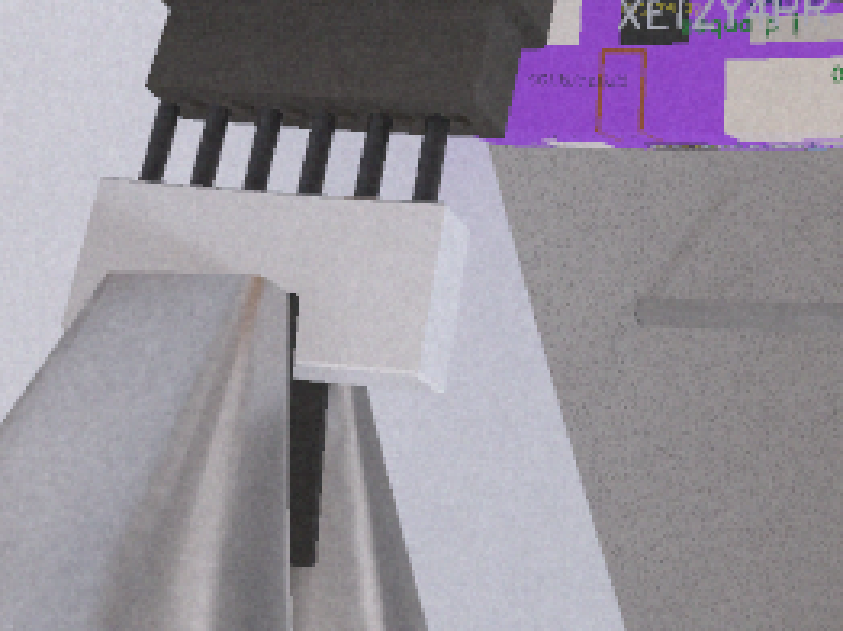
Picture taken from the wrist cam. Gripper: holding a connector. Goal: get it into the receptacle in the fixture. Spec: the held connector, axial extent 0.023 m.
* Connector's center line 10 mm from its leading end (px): (274, 221)
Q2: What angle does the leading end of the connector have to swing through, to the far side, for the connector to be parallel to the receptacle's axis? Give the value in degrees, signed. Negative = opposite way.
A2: -1
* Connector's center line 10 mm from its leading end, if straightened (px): (270, 221)
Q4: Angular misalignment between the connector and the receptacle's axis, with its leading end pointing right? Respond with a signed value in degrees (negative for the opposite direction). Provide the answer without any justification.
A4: -2
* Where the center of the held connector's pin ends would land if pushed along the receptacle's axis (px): (300, 105)
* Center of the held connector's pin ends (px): (298, 113)
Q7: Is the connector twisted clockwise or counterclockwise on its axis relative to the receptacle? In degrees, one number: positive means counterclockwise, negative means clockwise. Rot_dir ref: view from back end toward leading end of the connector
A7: -4
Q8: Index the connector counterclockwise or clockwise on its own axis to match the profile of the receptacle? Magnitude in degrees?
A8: Counterclockwise, 4°
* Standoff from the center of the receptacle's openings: 1 mm
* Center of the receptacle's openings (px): (317, 113)
